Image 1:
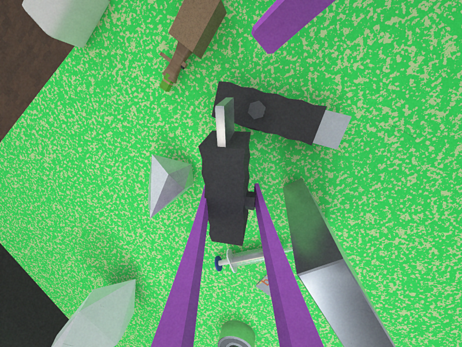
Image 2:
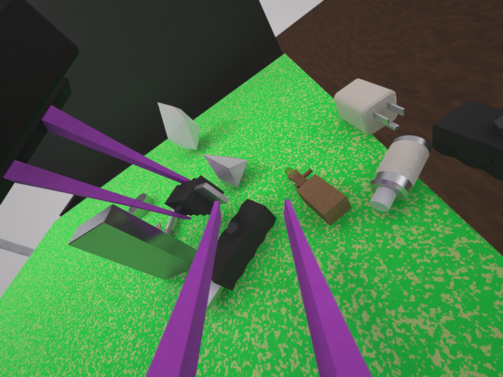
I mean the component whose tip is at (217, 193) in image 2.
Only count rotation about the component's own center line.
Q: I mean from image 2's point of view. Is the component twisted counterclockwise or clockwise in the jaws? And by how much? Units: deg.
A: clockwise, 12°
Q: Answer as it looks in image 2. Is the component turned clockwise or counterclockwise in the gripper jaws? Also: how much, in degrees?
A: clockwise, 12°
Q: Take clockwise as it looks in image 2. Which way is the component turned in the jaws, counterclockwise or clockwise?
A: clockwise
